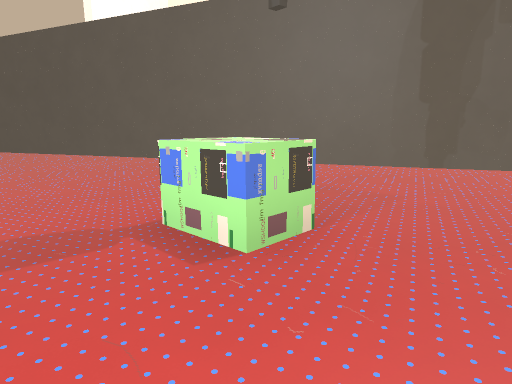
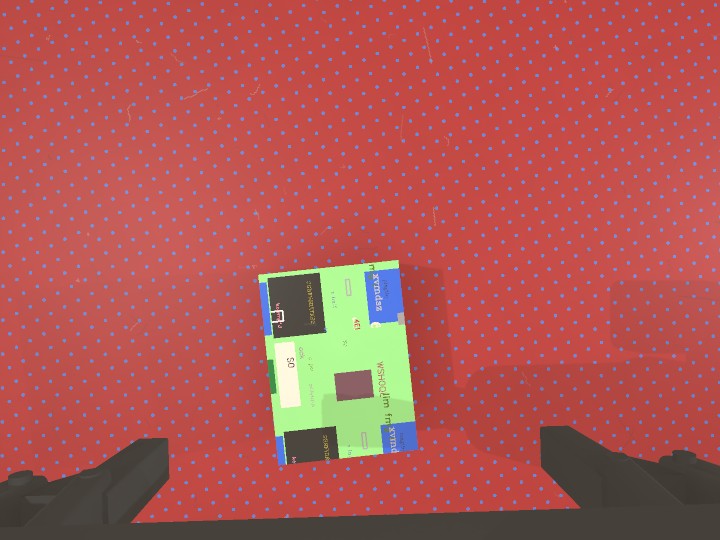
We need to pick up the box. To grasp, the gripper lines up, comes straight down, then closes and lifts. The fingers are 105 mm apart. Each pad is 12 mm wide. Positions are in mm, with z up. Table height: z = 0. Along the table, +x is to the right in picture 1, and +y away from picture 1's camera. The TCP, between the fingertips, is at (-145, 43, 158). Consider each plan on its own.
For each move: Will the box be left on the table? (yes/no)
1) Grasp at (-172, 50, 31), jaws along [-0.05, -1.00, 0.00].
yes
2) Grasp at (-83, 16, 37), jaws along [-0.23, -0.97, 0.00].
yes
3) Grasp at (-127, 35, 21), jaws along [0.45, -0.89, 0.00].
yes
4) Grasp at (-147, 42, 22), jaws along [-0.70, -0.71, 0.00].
no
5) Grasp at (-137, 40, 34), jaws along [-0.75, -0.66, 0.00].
no
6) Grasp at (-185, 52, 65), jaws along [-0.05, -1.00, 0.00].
yes
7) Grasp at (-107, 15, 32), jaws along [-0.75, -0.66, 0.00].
no
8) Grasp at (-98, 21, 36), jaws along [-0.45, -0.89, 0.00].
yes
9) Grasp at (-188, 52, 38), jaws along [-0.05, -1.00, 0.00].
yes
